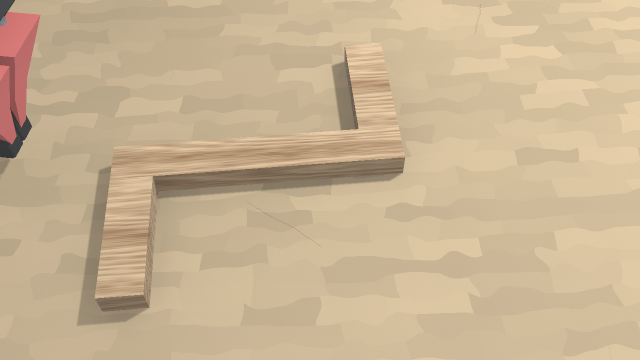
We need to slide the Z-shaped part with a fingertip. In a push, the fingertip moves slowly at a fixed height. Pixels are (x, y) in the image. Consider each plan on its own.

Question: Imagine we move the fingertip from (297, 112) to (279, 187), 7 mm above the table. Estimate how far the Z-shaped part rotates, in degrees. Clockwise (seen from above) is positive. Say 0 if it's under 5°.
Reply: 18

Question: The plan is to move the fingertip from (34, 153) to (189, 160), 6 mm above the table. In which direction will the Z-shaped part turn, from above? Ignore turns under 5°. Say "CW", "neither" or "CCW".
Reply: neither

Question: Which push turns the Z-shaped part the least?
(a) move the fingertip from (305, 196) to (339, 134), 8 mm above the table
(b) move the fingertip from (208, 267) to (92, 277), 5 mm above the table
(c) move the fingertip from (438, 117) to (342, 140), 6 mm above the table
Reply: (c)

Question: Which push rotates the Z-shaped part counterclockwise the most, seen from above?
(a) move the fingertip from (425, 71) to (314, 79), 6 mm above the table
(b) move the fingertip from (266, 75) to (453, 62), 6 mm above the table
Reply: (a)
